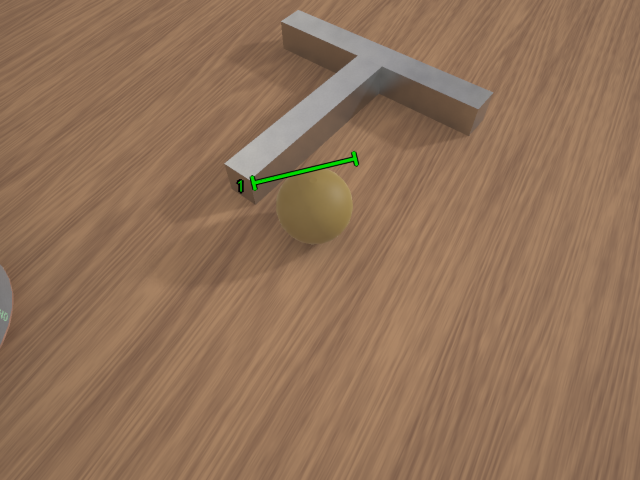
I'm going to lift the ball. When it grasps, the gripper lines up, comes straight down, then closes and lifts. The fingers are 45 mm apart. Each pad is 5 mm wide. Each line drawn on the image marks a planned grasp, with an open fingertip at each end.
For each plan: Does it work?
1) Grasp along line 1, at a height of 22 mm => No
